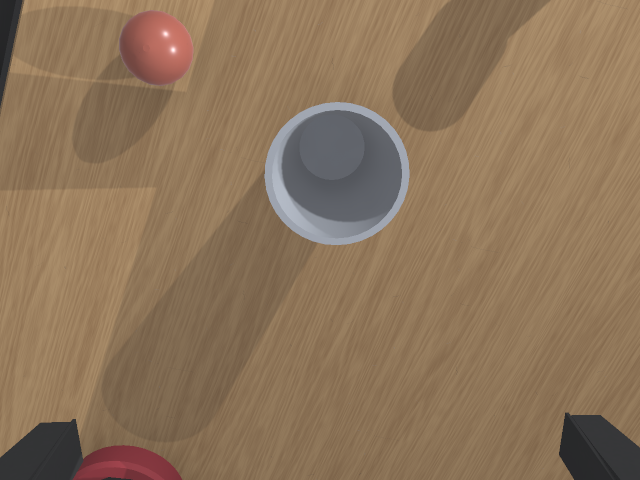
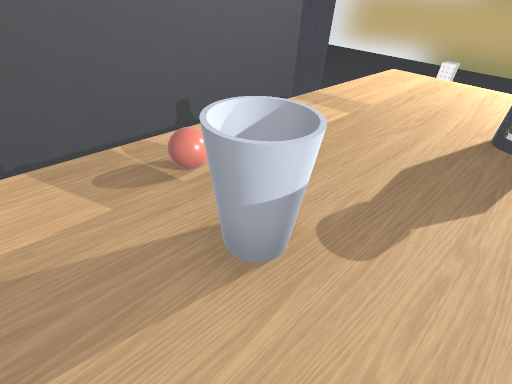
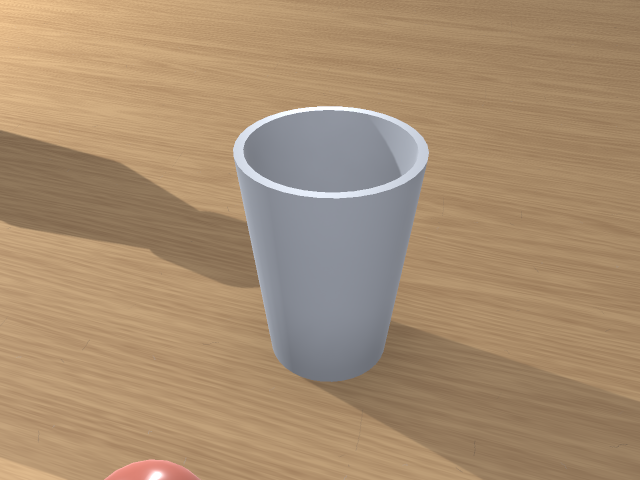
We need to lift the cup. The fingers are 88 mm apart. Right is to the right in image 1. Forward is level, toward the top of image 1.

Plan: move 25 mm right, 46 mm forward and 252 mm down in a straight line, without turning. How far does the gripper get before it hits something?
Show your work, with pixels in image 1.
Path of the gripper's tip: (321, 436) to (360, 93)
Height above the table: 260 mm to 9 mm
After 235 mm, a finger hits the cup at (271, 145).
Answer: About 235 mm
